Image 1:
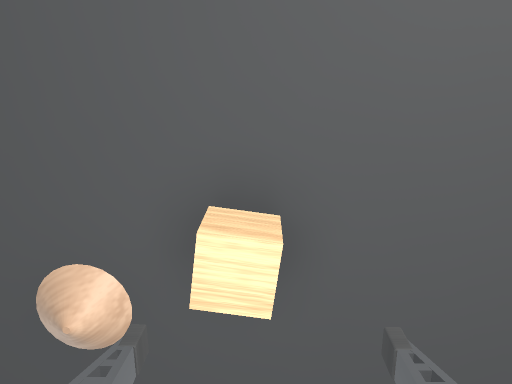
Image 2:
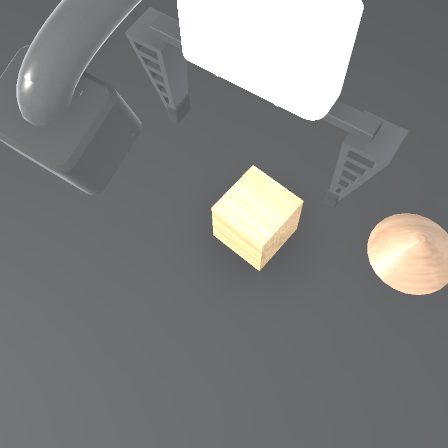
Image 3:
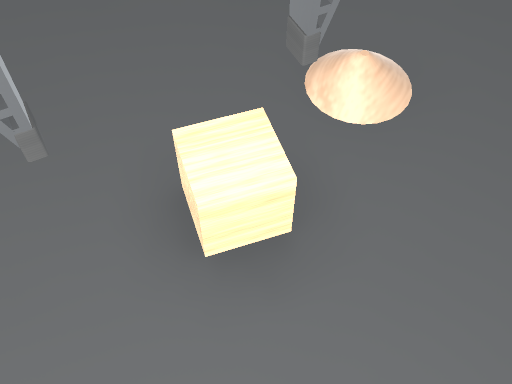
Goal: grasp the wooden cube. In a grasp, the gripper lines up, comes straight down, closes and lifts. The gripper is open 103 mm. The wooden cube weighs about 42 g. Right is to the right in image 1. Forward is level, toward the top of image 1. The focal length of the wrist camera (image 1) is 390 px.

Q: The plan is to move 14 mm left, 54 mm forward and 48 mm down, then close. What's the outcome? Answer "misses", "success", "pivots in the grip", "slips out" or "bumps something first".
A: misses
